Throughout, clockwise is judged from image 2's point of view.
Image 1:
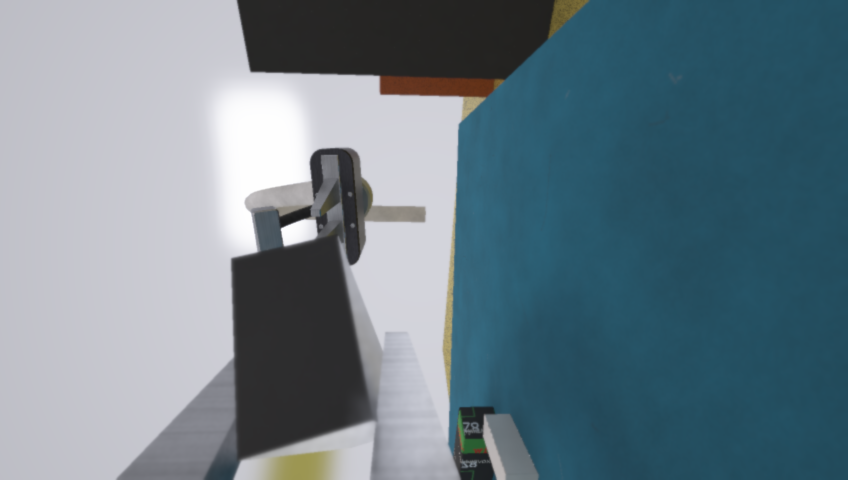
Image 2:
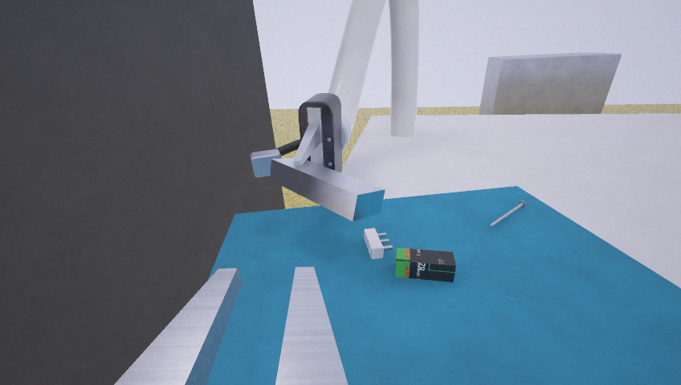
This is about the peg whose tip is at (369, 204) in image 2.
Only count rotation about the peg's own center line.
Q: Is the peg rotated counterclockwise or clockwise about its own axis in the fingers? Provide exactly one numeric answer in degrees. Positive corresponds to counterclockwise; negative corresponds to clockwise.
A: -14
